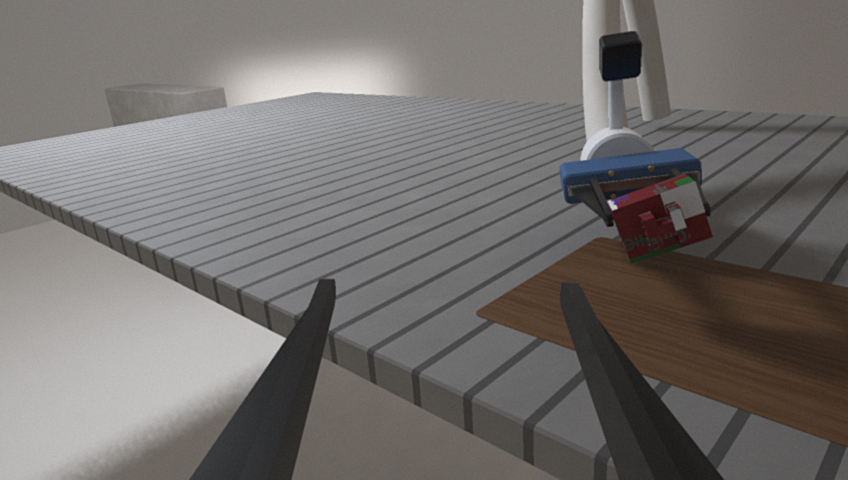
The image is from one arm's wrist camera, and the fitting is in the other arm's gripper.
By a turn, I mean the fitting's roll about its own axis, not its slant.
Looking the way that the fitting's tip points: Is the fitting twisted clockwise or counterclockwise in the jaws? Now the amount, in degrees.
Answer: Clockwise, 14°

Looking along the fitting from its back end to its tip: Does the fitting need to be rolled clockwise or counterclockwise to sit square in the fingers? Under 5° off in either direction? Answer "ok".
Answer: Counterclockwise

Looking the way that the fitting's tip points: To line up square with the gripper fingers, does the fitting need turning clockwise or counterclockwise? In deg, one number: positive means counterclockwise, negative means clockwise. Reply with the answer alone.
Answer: 14
